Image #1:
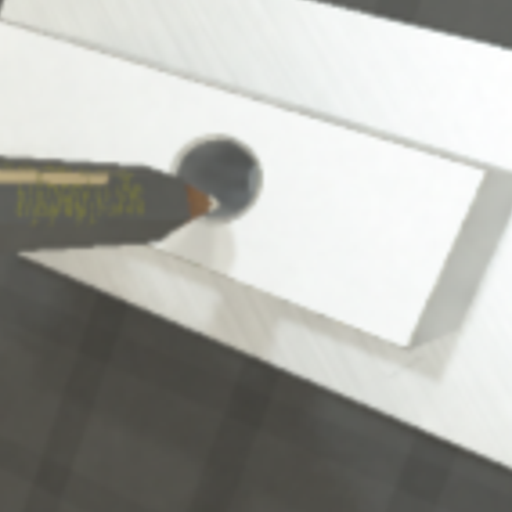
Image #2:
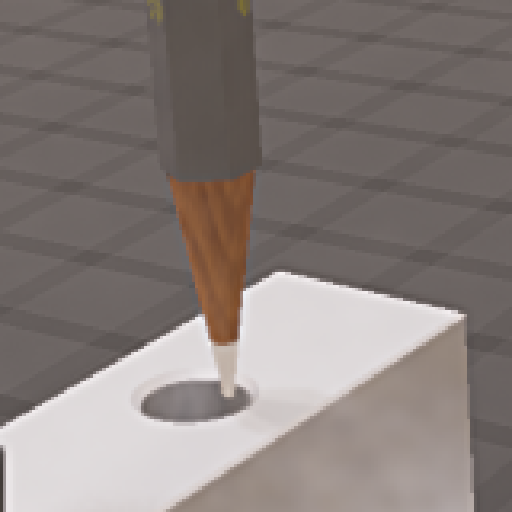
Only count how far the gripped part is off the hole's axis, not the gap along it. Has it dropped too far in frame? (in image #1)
Yes
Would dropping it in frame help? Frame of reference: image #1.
No
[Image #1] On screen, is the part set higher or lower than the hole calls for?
lower
